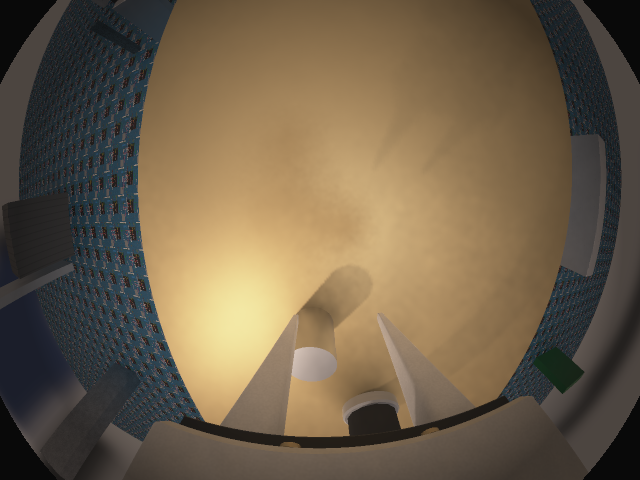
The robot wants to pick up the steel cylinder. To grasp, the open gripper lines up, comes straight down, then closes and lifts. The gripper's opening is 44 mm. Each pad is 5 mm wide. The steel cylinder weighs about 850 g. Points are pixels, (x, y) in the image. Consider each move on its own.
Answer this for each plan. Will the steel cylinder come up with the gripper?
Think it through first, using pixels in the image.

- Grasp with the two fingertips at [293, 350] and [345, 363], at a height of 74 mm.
Way in: clear.
Between the pads: nothing. They close 8 mm short of it.
Answer: No

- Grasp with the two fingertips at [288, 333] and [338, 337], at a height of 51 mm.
Way in: clear.
The fingers overlap it by 15 mm from their tips.
They meet a corner or a slope.
That's too steep for friction to hold.
Answer: No
